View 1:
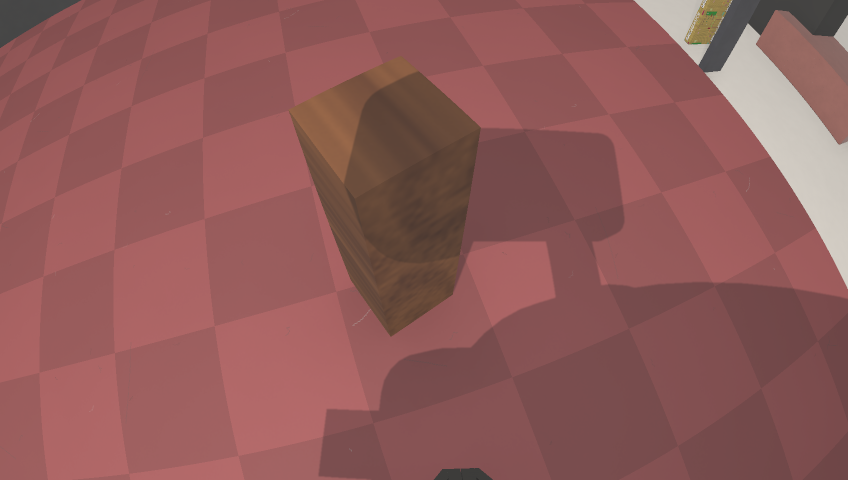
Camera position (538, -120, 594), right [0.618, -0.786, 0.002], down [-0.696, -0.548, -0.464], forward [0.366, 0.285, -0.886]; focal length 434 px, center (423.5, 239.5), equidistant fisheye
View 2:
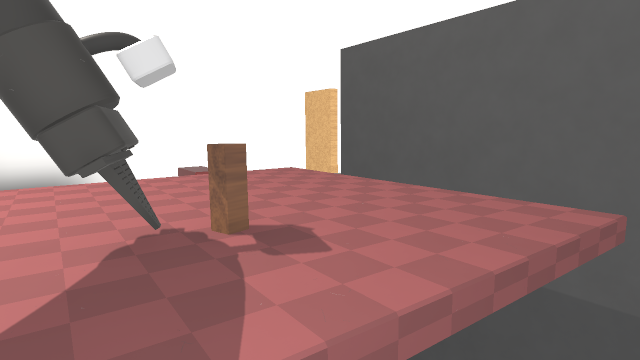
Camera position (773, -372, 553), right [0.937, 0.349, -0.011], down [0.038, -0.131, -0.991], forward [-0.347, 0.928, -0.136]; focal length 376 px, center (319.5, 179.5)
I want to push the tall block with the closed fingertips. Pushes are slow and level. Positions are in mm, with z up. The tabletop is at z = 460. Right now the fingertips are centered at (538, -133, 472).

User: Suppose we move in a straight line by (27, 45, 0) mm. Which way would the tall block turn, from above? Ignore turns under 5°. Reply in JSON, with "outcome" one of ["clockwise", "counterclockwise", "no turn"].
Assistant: {"outcome": "clockwise"}

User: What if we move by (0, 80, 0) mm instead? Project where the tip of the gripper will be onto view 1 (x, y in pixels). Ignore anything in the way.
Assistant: (253, 300)
